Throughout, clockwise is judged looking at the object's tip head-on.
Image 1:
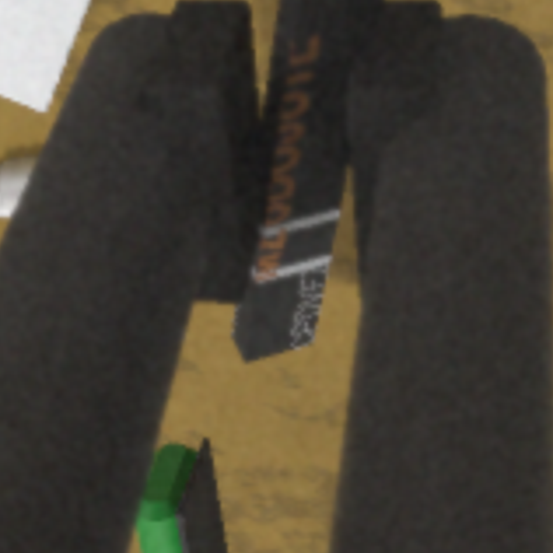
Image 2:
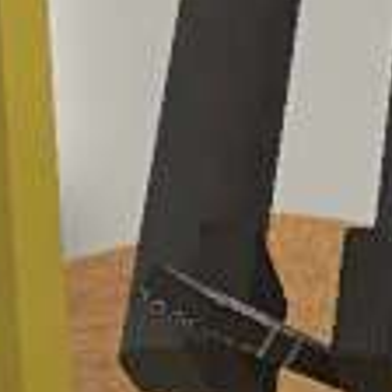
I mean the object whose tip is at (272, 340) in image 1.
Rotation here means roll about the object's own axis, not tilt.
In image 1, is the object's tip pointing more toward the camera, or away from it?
away
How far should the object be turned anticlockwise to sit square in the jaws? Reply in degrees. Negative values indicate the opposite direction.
29
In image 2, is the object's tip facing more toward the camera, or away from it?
toward
